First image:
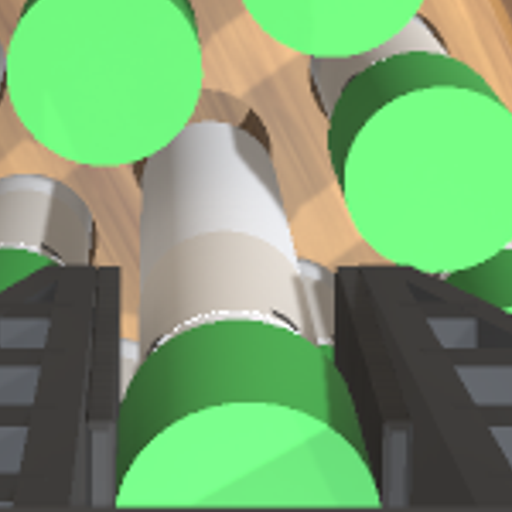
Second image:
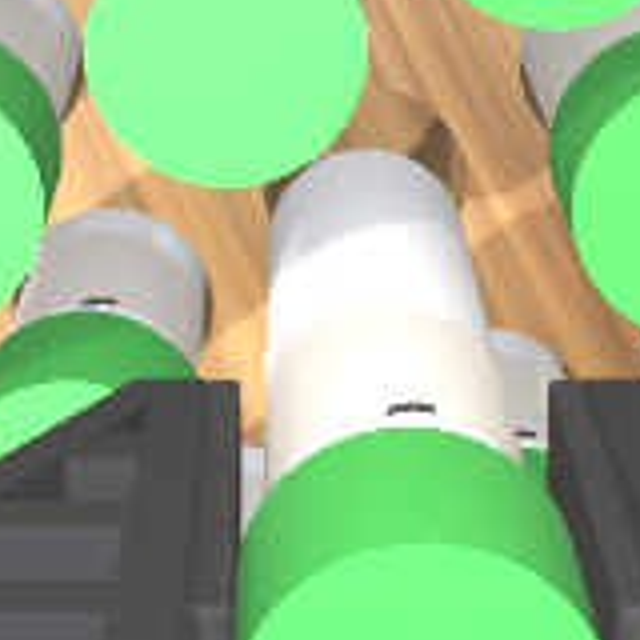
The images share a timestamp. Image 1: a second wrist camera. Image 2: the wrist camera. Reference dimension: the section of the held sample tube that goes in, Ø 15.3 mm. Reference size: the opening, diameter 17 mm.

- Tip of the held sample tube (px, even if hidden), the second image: (365, 239)
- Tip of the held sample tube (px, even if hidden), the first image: (208, 184)
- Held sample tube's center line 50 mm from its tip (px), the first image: (230, 377)
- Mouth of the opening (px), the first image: (201, 156)
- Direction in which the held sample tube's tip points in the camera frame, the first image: [0.00, -0.19, 0.98]
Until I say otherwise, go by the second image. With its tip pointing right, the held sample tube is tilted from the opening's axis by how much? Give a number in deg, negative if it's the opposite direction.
0
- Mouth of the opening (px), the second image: (364, 184)
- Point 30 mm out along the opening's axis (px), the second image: (380, 306)
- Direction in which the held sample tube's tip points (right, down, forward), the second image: [0.00, -0.19, 0.98]
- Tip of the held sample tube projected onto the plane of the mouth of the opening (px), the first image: (204, 150)
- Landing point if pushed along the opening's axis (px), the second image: (360, 193)
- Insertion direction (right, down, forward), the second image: [0.00, -0.19, 0.98]
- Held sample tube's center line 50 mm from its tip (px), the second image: (398, 512)
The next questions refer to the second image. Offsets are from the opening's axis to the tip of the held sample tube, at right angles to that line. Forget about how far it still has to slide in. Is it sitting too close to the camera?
No
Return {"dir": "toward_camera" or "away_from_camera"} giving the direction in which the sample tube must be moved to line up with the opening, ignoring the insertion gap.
{"dir": "toward_camera"}
